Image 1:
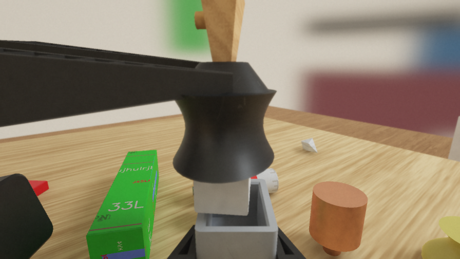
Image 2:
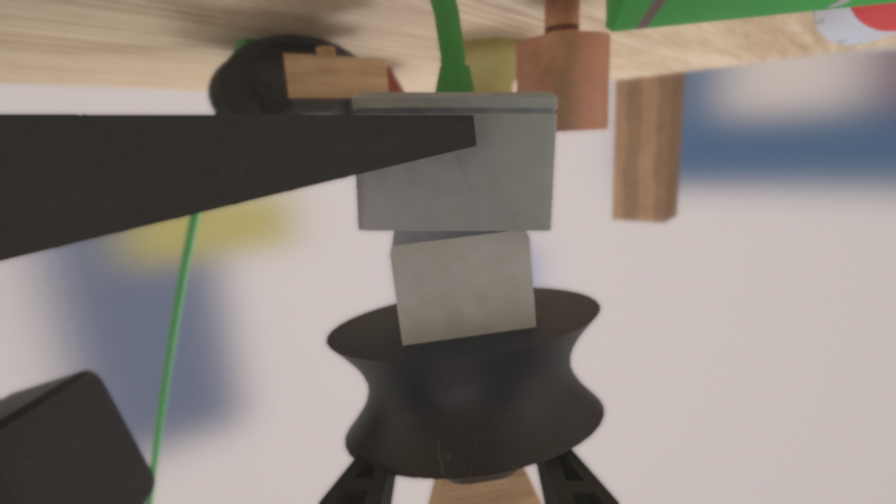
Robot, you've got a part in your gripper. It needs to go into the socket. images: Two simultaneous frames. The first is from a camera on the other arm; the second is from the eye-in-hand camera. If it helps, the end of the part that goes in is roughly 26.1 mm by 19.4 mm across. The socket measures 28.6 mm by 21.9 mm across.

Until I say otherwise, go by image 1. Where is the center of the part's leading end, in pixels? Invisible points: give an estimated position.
x=225, y=197

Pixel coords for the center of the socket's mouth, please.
x=235, y=200

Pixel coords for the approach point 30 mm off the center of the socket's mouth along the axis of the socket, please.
x=236, y=131

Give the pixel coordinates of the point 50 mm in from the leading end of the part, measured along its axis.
x=225, y=71

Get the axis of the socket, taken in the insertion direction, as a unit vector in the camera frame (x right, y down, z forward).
[0.00, 0.95, 0.31]

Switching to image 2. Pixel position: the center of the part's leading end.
x=454, y=229

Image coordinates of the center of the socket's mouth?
x=454, y=218

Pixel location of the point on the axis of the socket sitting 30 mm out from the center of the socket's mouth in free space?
x=454, y=349

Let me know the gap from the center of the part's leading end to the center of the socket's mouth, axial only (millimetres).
1.6 mm

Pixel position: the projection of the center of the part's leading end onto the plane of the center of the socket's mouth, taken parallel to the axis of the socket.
x=454, y=221

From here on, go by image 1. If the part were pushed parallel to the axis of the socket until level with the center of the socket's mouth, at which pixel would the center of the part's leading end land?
x=225, y=200

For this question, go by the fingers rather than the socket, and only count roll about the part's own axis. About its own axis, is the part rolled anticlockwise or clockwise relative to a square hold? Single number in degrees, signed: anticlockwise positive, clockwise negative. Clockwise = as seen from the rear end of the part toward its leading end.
-6

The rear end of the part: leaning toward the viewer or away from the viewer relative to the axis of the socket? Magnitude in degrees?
Away, 6 deg

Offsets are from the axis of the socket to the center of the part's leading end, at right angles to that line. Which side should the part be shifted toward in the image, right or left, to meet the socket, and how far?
Right, 4.0 mm

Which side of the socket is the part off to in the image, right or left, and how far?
Left, 4.0 mm

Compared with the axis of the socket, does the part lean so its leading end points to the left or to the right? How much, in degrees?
0 deg

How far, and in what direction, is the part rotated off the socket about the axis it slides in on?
6 degrees clockwise

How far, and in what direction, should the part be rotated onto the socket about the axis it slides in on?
6 degrees counterclockwise

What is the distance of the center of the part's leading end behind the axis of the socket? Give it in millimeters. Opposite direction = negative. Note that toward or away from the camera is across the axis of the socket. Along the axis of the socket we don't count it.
-0.1

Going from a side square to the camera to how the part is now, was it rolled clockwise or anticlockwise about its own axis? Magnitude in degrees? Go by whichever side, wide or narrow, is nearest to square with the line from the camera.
Clockwise, 8 deg
